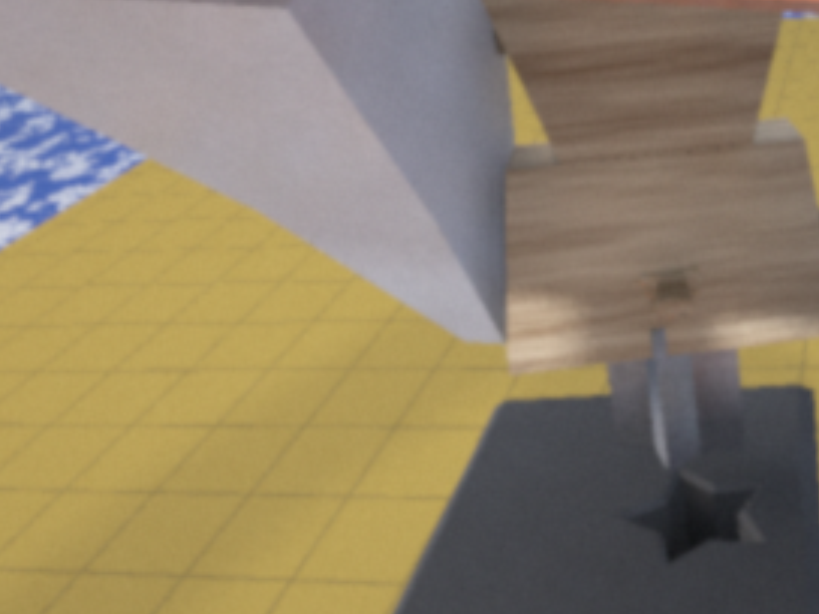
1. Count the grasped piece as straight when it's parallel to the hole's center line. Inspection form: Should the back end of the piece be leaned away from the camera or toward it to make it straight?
The back end should be leaned 2° toward the camera.
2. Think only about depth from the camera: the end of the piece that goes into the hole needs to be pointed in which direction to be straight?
Away from the camera
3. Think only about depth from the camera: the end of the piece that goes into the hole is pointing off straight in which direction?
Toward the camera
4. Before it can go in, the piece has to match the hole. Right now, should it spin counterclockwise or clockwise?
clockwise
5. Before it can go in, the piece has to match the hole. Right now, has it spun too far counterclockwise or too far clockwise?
counterclockwise
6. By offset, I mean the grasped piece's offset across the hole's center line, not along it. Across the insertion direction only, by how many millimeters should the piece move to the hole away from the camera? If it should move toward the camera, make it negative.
-6.4 mm
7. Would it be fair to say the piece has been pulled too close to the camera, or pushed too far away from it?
pushed
